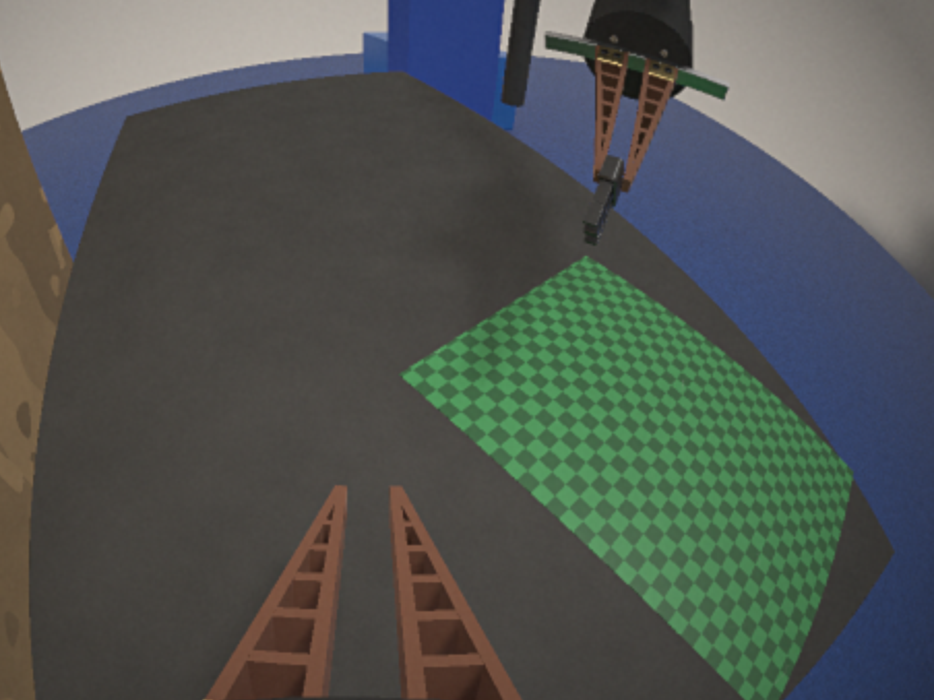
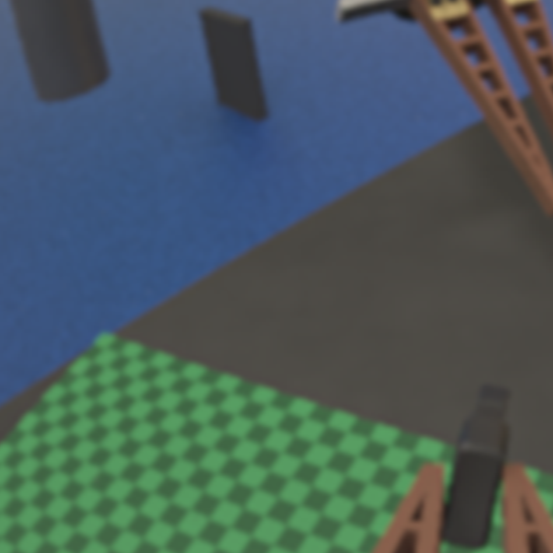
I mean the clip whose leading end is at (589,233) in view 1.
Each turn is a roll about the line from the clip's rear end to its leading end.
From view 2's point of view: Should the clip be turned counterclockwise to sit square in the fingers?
Yes
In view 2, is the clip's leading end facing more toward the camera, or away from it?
Away
